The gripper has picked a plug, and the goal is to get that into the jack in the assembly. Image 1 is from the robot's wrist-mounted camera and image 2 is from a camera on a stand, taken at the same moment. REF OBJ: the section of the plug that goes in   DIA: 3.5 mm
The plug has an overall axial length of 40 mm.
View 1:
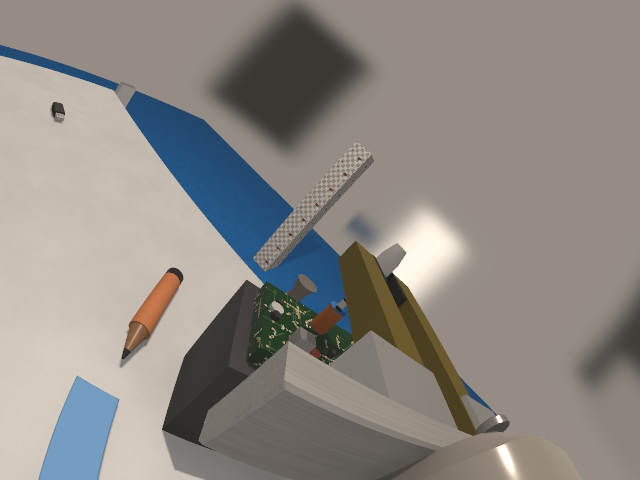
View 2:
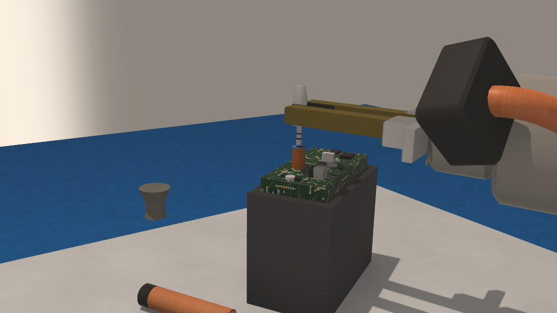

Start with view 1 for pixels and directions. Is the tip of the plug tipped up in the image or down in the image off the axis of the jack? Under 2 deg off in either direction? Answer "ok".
ok
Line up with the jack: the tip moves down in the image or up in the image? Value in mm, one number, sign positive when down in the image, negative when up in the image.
0.2
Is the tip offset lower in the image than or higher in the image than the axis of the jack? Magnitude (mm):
higher, 0.2 mm
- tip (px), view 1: [339, 306]
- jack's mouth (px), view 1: [338, 308]
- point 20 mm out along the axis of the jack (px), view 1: [368, 280]
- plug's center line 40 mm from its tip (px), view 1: [401, 248]
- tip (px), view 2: [298, 145]
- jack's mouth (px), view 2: [298, 146]
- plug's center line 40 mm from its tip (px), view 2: [300, 86]
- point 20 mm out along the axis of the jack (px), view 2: [299, 118]
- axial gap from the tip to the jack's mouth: 1.2 mm
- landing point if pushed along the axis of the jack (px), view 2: [298, 146]
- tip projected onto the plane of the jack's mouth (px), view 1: [338, 308]
